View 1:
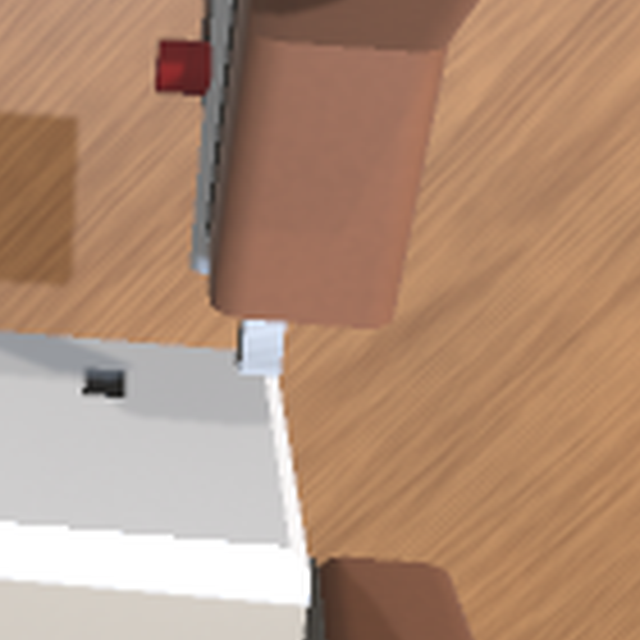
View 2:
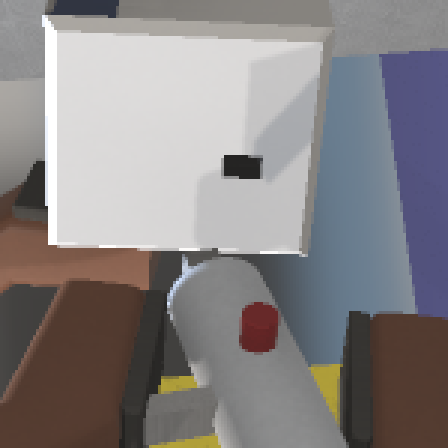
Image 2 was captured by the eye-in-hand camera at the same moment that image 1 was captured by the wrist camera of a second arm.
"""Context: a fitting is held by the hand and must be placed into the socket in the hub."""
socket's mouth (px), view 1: (105, 382)
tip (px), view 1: (257, 370)
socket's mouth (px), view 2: (242, 167)
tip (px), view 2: (199, 259)
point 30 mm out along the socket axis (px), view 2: (254, 359)
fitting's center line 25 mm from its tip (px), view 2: (274, 425)
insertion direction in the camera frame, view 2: [-0.01, -0.49, 0.87]
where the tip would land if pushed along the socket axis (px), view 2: (199, 238)
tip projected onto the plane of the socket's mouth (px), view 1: (251, 422)

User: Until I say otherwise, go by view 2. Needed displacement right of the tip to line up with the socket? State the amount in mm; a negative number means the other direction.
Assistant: 4.9

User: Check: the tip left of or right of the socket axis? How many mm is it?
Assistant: left, 4.9 mm

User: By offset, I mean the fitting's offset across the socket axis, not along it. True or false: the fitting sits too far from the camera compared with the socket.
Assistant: True

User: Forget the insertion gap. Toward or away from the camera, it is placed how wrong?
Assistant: Too far away from the camera

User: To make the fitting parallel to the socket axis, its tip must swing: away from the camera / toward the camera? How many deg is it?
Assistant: away, 1.4°

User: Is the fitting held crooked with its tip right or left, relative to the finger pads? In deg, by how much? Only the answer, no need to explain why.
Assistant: left, 21.7°

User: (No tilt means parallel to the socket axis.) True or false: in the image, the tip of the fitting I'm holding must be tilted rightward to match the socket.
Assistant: True

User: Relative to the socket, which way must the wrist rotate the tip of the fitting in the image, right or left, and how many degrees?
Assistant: Right, 15.5 degrees

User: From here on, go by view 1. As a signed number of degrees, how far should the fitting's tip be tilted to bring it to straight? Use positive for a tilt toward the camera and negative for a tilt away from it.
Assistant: -15.5°

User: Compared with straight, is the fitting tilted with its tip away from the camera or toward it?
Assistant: It's tilted with its tip toward the camera.

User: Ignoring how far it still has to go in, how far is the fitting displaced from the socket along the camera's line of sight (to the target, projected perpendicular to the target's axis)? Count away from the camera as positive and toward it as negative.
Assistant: -3.5 mm

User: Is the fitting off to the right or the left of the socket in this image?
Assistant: The right
